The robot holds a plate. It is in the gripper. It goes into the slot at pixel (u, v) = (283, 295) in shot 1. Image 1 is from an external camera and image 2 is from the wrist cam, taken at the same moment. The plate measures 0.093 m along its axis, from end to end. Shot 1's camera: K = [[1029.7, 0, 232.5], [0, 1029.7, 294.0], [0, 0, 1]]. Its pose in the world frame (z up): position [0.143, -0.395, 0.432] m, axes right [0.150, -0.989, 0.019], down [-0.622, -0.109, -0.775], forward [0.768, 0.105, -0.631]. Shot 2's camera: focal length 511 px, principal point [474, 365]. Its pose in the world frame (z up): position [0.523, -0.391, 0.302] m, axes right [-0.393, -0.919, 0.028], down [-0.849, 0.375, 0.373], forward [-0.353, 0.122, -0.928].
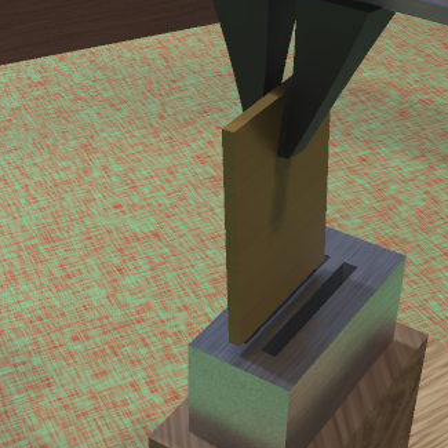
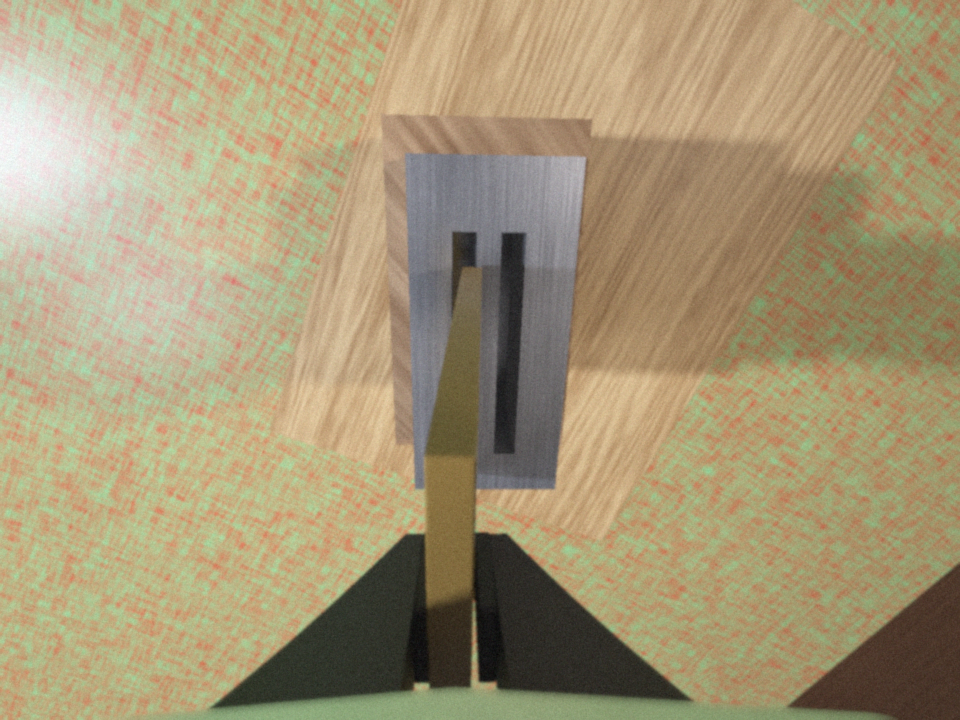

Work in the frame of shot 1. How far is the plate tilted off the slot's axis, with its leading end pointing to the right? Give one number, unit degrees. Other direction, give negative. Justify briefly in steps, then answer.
Leading end at [279, 299]
50 mm back along its center line: [279, 194]
If it were straight, that would be at [285, 196]
The difference has a component of 5.8 px to the left
At about 2.66 px/mm, that's 5.8 / 2.66 = 2.2 mm
Its tail end leans asin(2.2 / 50) = 3° that way, so its leading end points to the right
Answer: +3

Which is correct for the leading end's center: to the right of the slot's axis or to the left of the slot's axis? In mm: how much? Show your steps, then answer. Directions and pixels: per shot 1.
Leading end at [279, 299], slot at [283, 295]
Gap along the axis ≈ 4.1 mm
Pushed straight in, it lands at [278, 306]
Its miss has a component of 4.4 px to the left
Scale that way ≈ 2.43 px/mm
Offset = 4.4 / 2.43 = 1.8 mm
Answer: Left, 1.8 mm

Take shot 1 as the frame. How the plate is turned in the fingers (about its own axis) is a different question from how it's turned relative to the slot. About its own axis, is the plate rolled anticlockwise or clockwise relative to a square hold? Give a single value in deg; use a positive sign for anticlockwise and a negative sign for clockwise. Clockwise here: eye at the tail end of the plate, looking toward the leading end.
0

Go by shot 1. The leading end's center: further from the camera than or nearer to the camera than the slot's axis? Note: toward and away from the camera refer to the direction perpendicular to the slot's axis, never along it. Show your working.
Shot 1: leading end at [279, 299], slot at [283, 295]
Shot 2: leading end at [470, 382], slot at [463, 352]
Let g be the gap along the axis, d the offset away from shot 1's camera, and s the offset to the right in shot 1
s ≈ -1.8 mm
In shot 1 it looks -1.8 mm out along the axis: 0.78 g + 0.63 d = -1.8
In shot 2 it looks 8.8 mm out along the axis: 0.35 g - 0.84 d - 0.42 s = 8.8
Solving: g = 4.1 mm, d = -7.9 mm
Answer: Nearer

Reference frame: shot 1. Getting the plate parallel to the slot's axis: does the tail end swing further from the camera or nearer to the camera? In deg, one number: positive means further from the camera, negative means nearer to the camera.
-1

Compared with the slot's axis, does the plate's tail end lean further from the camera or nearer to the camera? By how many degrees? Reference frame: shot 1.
Further, 1°
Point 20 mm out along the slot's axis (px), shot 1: [286, 256]
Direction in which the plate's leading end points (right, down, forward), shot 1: [0.02, 0.79, 0.61]
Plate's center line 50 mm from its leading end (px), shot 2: [463, 483]
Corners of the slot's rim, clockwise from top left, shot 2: [451, 231], [477, 231], [472, 454], [451, 454]
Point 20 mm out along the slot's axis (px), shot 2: [463, 379]
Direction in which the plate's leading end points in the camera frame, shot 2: [0.02, -0.37, 0.93]
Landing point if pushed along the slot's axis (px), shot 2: [470, 376]
